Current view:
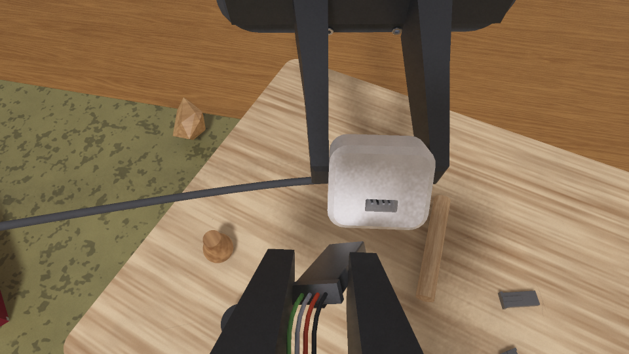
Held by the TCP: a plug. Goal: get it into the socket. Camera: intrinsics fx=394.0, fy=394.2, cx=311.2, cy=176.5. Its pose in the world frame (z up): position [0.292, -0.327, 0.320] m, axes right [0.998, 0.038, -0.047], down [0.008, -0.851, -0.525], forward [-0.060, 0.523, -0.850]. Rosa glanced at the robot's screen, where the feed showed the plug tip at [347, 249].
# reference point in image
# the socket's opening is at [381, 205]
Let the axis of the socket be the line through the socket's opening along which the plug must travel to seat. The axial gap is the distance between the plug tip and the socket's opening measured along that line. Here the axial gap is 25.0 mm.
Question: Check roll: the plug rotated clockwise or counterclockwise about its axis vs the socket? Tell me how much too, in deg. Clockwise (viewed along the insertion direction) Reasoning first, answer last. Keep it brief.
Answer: Across its leading end, its midline runs from [346, 242] to [349, 256]
Matched to the socket, that would run from [348, 242] to [347, 256]
So it's rolled about 17° counterclockwise
Answer: 17 degrees counterclockwise
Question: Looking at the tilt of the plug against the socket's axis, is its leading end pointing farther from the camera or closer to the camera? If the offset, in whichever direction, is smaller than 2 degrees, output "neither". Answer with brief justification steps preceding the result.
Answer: Leading end at [347, 249]
20 mm back along its center line: [324, 280]
If it were straight, that would be at [351, 293]
The difference has a component of 13.5 px closer to the camera
At about 3.38 px/mm, that's 13.5 / 3.38 = 4.0 mm
Its rear end leans asin(4.0 / 20) = 12° that way, so its leading end points farther from the camera
Answer: Farther
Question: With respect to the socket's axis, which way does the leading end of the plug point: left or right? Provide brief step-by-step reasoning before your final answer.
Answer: Leading end at [347, 249]
20 mm back along its center line: [324, 280]
If it were straight, that would be at [351, 293]
The difference has a component of 23.7 px left
At about 4.03 px/mm, that's 23.7 / 4.03 = 5.9 mm
Its rear end leans asin(5.9 / 20) = 17° that way, so its leading end points right
Answer: Right
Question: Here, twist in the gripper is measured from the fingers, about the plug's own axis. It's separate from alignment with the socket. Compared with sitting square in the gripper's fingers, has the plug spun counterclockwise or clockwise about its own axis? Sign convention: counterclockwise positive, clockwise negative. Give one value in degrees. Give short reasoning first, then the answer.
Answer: Across its leading end, its midline runs from [346, 242] to [349, 256]
Square in the fingers, that would run from [348, 242] to [347, 256]
So it's rolled about 16° counterclockwise
Answer: +16
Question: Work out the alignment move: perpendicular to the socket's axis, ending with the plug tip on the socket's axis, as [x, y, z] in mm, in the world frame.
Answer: [12.7, 1.5, 1.7]
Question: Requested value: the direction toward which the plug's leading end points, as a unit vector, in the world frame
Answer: [0.31, 0.67, -0.68]
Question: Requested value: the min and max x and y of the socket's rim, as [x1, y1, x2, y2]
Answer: [364, 199, 398, 212]
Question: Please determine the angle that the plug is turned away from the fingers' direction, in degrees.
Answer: 21
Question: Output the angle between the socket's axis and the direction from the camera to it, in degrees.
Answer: 27
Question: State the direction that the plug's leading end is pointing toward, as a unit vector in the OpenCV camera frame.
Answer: [0.37, -0.21, 0.91]
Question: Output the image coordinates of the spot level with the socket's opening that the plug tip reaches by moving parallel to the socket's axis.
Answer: [344, 211]
